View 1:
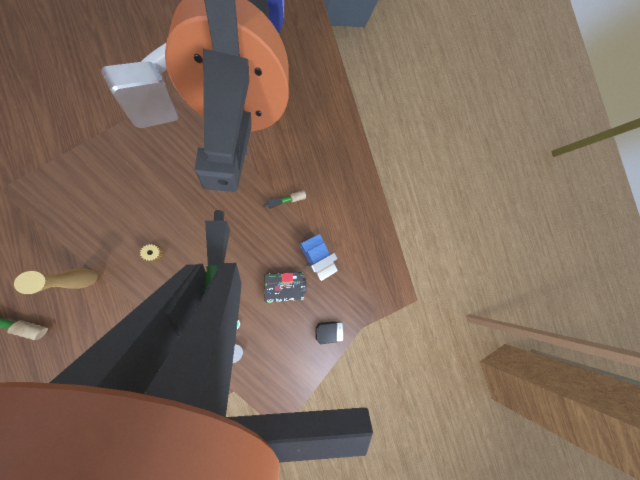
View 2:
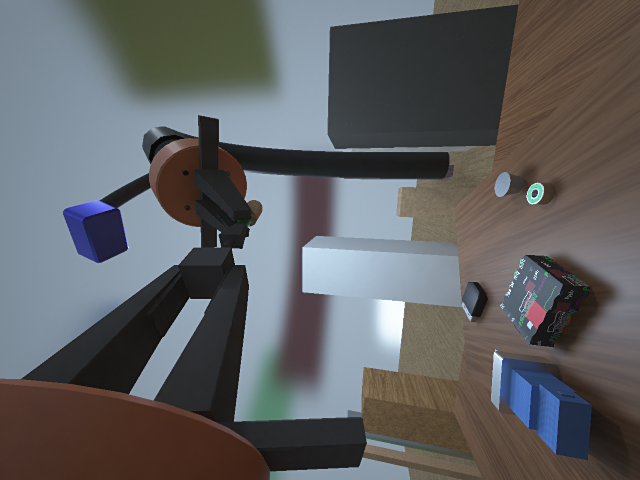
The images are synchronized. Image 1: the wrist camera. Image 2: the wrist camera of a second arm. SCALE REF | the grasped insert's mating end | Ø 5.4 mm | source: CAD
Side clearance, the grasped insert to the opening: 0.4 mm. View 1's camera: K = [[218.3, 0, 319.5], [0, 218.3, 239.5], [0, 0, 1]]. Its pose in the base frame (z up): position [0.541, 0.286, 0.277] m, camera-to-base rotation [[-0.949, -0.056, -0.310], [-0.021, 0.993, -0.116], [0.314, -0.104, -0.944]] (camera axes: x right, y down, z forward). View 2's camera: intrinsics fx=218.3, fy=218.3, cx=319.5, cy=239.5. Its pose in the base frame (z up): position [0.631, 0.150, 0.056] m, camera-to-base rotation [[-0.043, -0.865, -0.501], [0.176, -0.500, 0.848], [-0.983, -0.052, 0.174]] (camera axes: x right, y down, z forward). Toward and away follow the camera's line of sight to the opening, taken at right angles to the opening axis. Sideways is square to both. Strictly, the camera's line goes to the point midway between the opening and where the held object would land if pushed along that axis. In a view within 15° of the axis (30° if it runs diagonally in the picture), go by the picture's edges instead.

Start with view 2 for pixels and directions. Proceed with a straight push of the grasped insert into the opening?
Yes. It's lined up and straight, so push it straight in.
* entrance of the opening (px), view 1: (222, 182)
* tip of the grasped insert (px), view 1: (219, 212)
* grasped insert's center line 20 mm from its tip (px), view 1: (217, 244)
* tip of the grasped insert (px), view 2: (226, 248)
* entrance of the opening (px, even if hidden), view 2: (214, 267)
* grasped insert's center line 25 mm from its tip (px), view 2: (238, 231)
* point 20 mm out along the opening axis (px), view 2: (226, 248)
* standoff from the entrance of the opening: 20.1 mm
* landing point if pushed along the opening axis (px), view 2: (214, 266)
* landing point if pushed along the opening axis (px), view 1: (222, 182)
